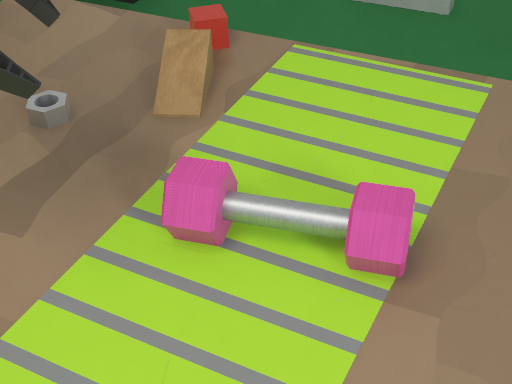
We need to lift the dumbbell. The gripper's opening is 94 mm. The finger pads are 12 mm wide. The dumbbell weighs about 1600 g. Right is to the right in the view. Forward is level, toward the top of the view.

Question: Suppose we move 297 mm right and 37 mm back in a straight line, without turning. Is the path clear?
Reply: Yes.
